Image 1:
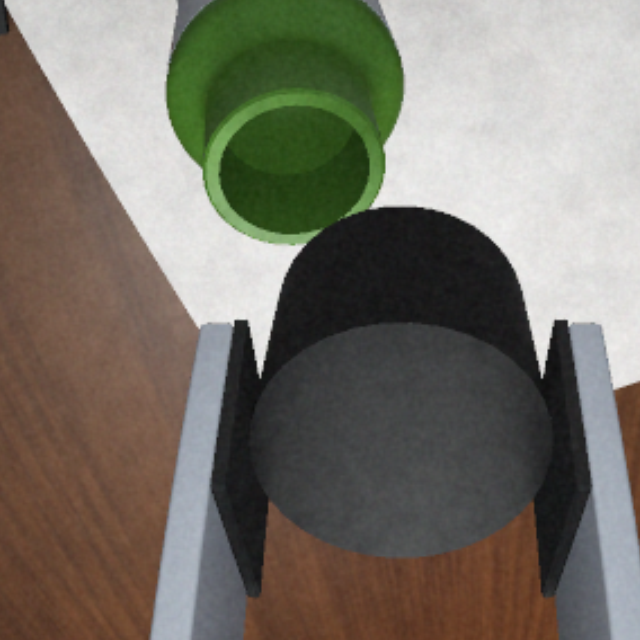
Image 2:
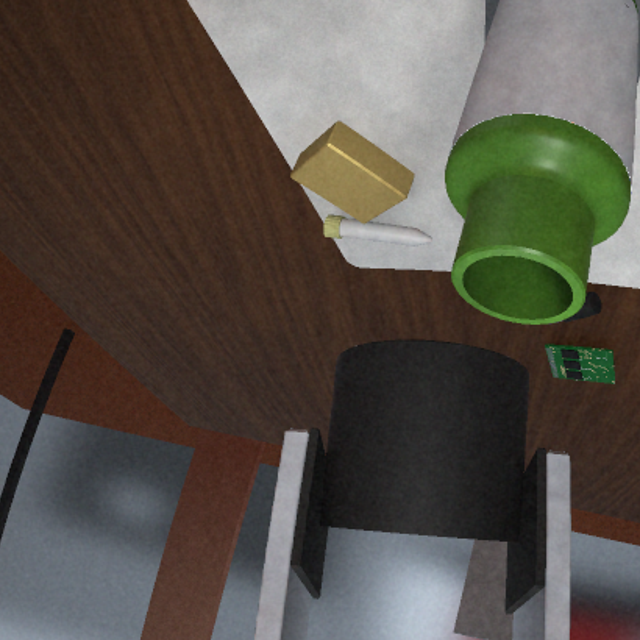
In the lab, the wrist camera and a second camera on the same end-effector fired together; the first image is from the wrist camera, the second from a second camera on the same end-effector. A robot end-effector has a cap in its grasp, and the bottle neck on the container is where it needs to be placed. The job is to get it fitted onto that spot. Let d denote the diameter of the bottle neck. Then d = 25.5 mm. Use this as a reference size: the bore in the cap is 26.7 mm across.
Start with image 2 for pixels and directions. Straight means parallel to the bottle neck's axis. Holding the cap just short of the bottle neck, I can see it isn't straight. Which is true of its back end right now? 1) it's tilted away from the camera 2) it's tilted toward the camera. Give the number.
1
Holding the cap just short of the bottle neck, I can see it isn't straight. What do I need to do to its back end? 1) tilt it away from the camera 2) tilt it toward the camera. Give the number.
2
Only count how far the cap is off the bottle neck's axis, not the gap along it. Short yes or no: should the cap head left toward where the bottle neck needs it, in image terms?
No
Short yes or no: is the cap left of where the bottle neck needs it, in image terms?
Yes
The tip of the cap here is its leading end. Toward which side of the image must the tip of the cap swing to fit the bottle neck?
Right
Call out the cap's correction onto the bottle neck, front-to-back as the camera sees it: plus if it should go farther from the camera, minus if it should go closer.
+8.1 mm
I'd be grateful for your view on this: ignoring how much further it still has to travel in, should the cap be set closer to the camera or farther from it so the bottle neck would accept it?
farther
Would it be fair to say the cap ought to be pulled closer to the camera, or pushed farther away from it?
pushed
